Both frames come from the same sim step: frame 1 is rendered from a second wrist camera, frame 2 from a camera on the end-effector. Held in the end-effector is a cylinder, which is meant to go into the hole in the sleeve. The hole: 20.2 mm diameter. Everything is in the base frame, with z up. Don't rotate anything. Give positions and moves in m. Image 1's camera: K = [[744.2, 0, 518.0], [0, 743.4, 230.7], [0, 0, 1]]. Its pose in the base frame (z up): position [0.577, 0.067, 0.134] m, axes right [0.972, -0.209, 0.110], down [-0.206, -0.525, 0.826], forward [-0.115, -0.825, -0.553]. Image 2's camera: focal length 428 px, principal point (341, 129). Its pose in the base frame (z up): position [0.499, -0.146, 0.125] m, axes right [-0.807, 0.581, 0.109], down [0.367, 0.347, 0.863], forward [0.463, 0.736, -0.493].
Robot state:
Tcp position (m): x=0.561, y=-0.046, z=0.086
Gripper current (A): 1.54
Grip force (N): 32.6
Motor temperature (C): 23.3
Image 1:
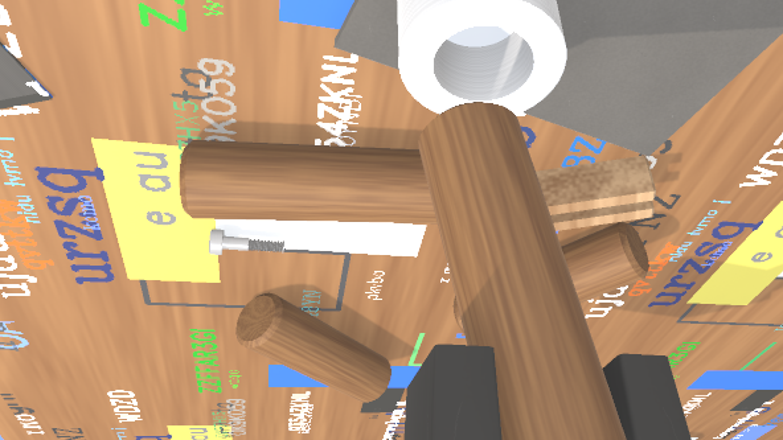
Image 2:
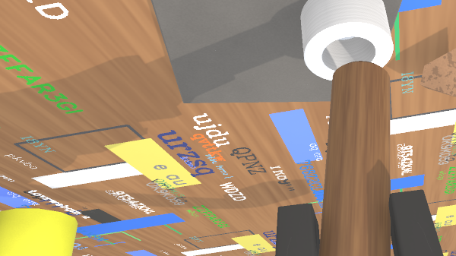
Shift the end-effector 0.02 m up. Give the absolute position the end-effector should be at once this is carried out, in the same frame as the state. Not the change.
x=0.561, y=-0.046, z=0.106
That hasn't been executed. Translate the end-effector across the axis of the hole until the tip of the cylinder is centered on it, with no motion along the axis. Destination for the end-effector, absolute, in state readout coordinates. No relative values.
x=0.566, y=-0.043, z=0.086
